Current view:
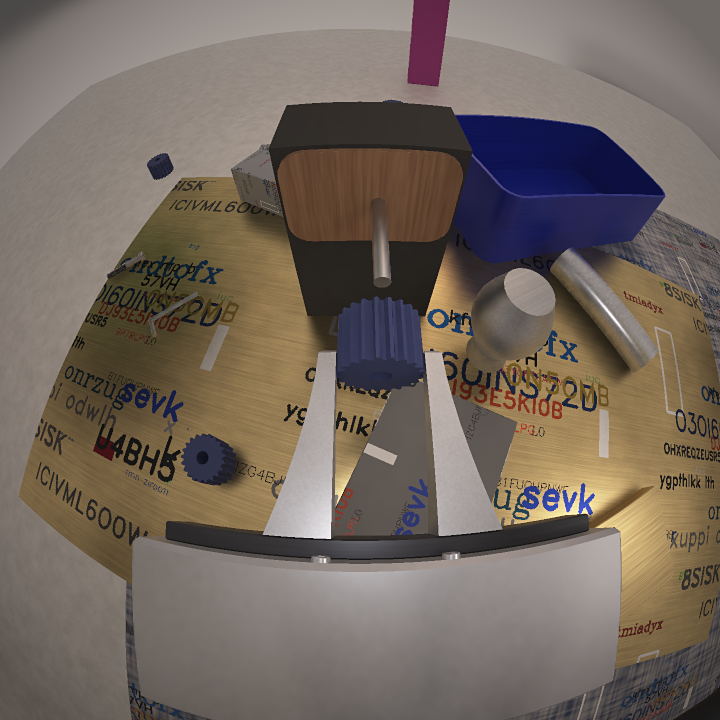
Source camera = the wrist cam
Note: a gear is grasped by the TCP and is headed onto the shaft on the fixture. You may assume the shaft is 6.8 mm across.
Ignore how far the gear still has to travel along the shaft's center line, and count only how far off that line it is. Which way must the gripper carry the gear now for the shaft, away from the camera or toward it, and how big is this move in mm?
Toward the camera, 2.7 mm.
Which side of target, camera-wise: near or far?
Far.
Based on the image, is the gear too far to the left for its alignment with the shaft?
Yes
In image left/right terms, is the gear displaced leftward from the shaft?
Yes
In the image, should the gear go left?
No
